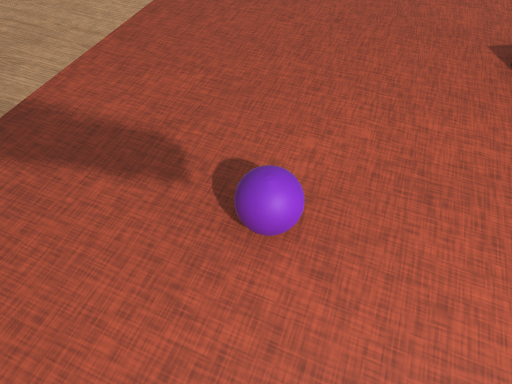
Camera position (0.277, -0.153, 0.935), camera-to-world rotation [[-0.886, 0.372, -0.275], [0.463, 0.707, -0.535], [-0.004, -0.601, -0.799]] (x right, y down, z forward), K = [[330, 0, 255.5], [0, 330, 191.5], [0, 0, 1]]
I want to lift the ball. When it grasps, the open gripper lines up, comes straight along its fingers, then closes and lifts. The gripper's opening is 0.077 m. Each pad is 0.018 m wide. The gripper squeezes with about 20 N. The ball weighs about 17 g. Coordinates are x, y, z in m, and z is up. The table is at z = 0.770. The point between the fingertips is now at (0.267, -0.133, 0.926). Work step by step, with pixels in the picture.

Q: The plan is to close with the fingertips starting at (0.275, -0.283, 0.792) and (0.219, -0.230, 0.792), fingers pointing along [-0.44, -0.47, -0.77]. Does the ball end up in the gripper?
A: Open fingertips: (151, 180) and (286, 210)
Their height above the table: 0.022 m
Way in: a finger hits the ball at (286, 209).
Answer: No.
